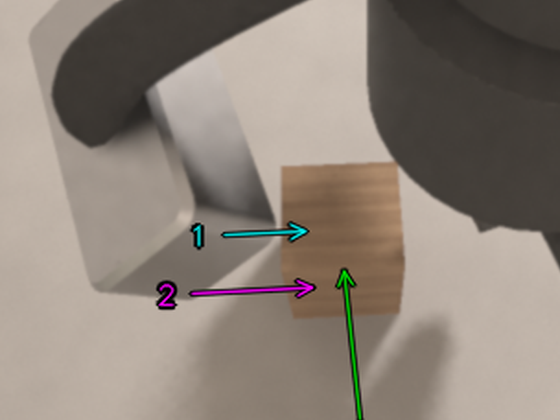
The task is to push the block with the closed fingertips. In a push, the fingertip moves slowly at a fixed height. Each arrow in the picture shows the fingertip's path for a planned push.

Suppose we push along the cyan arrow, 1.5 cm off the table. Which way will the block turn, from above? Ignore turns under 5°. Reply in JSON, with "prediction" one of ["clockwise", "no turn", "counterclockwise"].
{"prediction": "clockwise"}
